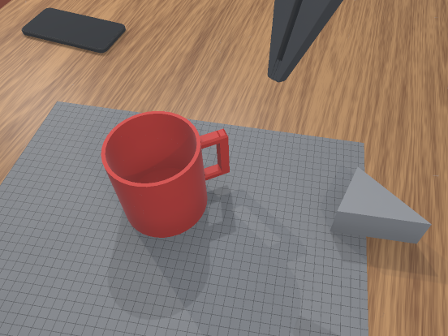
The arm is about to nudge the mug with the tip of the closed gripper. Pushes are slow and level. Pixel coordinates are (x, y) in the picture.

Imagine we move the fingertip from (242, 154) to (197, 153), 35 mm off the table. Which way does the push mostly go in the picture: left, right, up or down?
left

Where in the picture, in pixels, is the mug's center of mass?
(166, 177)

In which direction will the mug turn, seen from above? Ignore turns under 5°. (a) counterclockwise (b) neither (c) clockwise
a
